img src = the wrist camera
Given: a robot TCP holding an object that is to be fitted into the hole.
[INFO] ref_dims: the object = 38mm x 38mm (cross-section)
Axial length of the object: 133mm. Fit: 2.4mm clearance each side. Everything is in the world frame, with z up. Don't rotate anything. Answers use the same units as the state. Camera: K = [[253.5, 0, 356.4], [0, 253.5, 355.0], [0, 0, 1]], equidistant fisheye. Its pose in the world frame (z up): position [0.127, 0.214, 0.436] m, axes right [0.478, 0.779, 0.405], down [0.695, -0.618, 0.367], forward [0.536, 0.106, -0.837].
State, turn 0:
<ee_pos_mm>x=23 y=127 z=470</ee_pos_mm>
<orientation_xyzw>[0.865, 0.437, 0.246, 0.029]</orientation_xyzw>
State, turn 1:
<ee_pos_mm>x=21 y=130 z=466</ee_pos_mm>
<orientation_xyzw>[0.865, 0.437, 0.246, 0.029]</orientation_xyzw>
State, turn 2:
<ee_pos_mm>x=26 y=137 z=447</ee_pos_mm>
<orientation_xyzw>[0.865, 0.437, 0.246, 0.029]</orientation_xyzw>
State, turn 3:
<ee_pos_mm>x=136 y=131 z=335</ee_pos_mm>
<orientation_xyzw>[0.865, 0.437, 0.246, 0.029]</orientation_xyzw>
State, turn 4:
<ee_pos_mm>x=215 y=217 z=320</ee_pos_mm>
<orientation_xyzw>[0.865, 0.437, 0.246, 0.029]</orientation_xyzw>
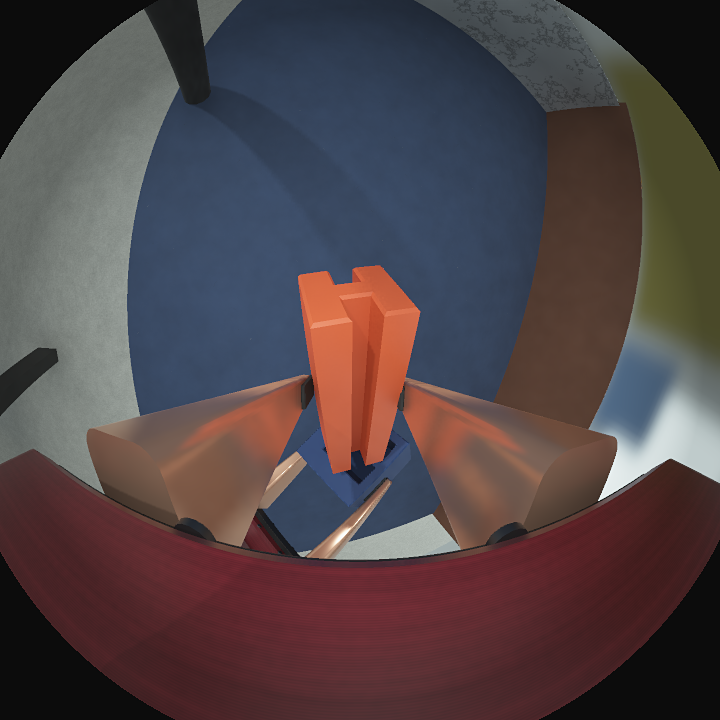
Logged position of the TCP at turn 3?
x=136 y=131 z=335
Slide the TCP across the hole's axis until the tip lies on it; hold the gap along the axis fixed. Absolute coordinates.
x=216 y=221 z=321
